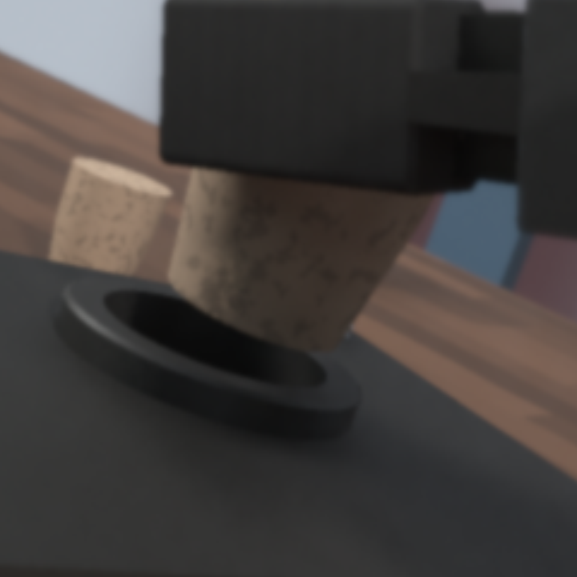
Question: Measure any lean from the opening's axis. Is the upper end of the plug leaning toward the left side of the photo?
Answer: No

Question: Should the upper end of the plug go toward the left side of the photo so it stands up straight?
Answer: Yes

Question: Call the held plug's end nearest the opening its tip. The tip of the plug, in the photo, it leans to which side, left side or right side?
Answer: left

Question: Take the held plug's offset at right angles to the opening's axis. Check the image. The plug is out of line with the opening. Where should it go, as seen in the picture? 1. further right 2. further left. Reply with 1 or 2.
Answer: 2

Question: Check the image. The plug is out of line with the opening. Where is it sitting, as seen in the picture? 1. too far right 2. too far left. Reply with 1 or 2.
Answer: 1

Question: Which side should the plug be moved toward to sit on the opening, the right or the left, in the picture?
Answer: left

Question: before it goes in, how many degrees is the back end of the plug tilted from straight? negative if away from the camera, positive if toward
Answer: +2°

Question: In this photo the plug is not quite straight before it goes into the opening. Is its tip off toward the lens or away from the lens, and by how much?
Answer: Away from the lens, 2°

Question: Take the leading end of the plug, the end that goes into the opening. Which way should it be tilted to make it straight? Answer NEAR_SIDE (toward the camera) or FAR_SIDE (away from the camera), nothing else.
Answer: NEAR_SIDE
